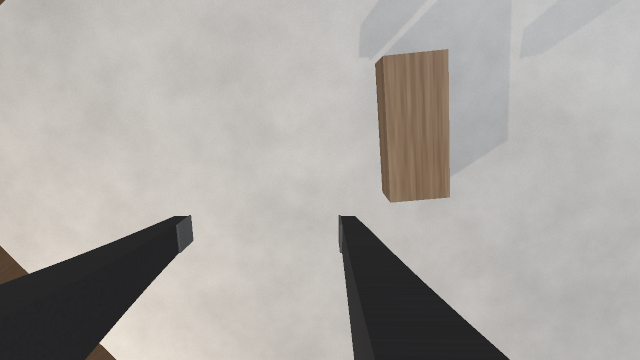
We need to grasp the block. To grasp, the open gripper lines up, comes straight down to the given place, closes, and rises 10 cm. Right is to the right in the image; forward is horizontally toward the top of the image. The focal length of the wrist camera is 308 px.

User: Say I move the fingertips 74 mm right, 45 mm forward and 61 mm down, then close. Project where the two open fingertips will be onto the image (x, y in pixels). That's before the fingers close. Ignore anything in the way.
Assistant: [337, 130] and [447, 129]

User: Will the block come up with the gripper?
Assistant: Yes.
